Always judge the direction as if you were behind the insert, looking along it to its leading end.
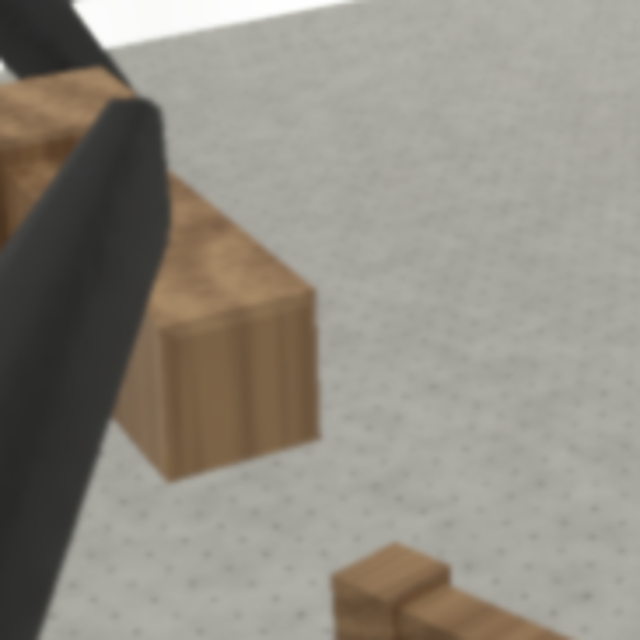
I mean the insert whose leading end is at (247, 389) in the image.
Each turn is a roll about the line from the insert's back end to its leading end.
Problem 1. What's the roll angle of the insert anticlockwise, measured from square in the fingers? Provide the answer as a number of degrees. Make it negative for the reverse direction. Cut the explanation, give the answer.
+7.2
